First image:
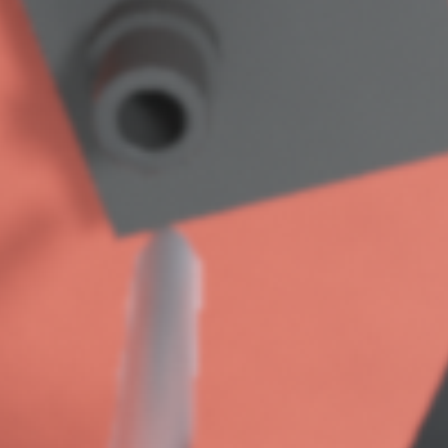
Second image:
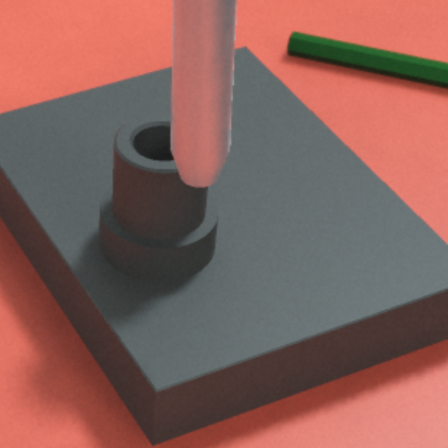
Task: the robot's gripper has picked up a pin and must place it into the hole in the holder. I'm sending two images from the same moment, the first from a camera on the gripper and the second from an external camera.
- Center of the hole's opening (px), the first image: (151, 122)
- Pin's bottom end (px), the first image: (167, 246)
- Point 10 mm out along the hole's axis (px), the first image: (149, 161)
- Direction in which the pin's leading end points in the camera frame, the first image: [0.03, -0.43, 0.90]
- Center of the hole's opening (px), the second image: (162, 140)
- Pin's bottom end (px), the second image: (199, 175)
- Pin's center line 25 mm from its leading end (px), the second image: (203, 28)
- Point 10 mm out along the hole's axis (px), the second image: (165, 87)
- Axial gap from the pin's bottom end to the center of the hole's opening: 5.1 mm
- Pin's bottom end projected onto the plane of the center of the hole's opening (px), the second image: (197, 202)
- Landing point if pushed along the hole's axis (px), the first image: (168, 224)

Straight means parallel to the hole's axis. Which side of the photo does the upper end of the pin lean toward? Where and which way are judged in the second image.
The left.

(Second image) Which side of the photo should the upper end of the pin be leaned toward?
The right.

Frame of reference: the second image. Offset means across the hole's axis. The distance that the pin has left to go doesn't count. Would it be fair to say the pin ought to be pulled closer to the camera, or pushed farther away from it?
pushed

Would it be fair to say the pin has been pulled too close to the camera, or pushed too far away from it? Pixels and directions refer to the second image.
pulled
